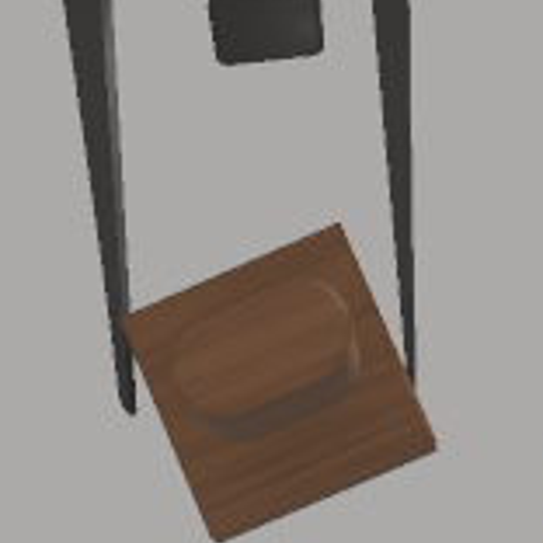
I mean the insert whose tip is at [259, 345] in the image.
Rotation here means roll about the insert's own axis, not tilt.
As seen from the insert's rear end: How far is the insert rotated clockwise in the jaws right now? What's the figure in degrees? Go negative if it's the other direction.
18
